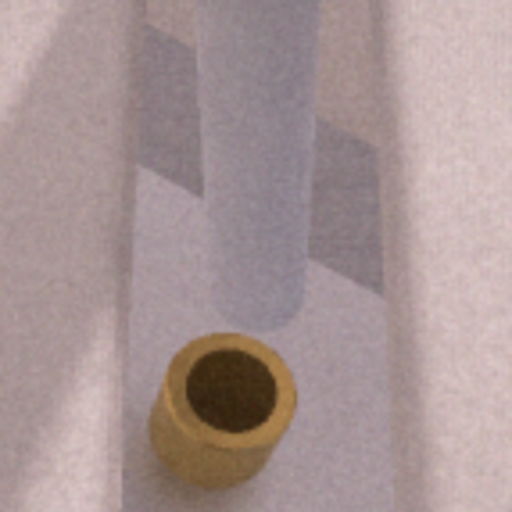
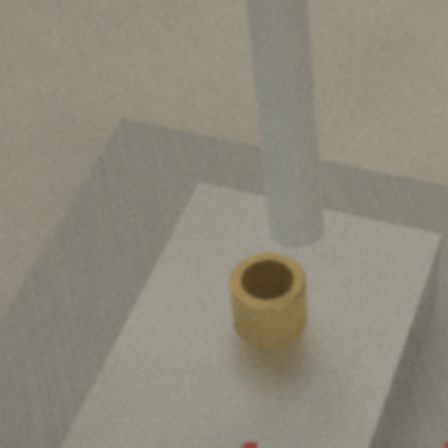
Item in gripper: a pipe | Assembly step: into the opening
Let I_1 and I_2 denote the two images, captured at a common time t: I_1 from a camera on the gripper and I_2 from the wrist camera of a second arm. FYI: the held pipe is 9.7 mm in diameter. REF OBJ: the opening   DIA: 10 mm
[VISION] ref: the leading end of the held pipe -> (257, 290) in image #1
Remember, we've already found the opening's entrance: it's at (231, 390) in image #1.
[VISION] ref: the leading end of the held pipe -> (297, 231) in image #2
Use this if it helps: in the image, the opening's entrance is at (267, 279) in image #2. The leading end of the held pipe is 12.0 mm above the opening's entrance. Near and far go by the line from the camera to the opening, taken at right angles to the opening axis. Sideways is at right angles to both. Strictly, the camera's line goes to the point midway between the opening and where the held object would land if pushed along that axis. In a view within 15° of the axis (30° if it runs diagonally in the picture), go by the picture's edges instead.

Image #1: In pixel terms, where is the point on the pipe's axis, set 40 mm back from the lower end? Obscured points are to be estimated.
(257, 60)

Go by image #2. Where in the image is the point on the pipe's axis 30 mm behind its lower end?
(283, 79)

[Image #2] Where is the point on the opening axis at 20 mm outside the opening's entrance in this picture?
(260, 202)

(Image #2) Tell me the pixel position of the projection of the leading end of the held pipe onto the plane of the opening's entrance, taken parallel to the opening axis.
(299, 276)

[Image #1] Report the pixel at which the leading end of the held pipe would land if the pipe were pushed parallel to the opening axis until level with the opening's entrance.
(235, 340)

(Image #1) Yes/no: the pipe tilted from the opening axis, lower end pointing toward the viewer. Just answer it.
No

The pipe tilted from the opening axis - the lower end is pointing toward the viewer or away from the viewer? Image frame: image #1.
Away

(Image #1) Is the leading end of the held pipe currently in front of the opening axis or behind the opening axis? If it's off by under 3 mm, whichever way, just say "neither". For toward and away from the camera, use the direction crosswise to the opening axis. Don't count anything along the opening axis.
Behind

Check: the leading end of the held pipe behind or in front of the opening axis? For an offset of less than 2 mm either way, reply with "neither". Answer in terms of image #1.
Behind

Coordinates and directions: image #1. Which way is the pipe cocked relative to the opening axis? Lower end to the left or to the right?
Right

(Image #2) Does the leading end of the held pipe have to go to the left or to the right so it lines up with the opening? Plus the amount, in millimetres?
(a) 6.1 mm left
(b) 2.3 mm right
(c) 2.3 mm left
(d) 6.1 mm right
a

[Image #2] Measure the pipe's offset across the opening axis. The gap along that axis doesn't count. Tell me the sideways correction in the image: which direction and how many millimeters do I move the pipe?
Left, 6.1 mm

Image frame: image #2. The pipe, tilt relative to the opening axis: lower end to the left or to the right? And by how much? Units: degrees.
Right, 2 degrees

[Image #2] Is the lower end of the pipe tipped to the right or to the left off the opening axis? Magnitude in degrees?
Right, 2 degrees
